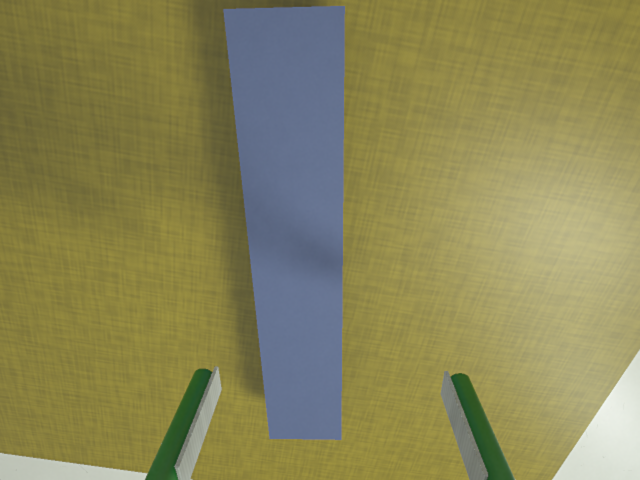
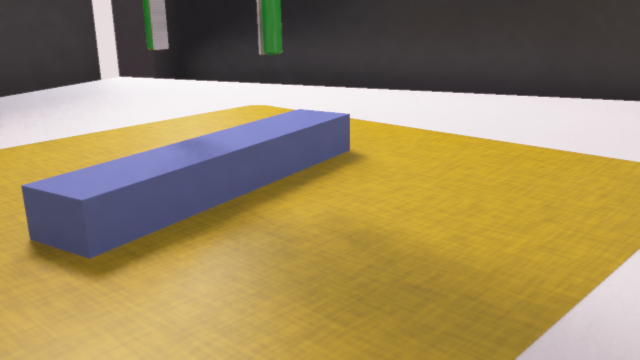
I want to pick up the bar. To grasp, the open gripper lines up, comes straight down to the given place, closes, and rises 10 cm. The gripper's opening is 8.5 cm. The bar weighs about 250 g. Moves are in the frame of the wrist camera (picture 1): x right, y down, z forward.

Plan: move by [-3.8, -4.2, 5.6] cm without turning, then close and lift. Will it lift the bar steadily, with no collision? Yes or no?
No

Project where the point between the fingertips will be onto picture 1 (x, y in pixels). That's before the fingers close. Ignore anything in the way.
[255, 261]

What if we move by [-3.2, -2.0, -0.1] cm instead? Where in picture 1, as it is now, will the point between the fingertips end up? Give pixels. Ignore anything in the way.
[246, 328]

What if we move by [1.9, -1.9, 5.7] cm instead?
[363, 305]

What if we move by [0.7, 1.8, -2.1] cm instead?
[353, 459]

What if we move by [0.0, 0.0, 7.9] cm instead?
[326, 329]
